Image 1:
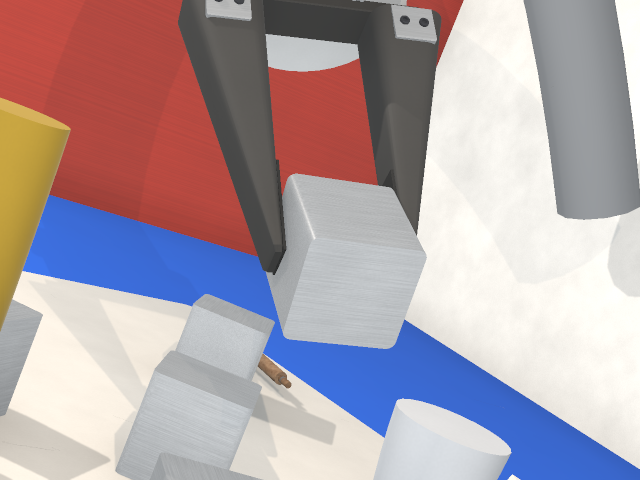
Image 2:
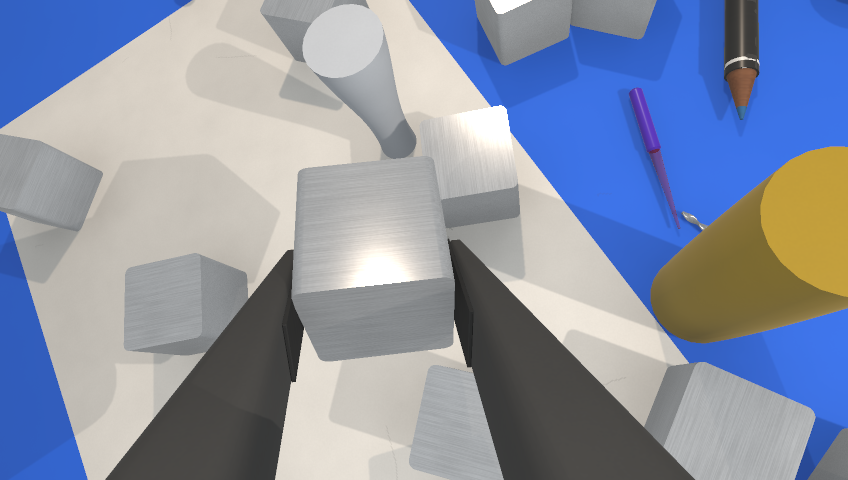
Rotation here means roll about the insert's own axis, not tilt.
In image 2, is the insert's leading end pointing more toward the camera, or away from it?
away
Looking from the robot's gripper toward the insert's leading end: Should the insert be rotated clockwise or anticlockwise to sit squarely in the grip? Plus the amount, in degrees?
4 degrees clockwise
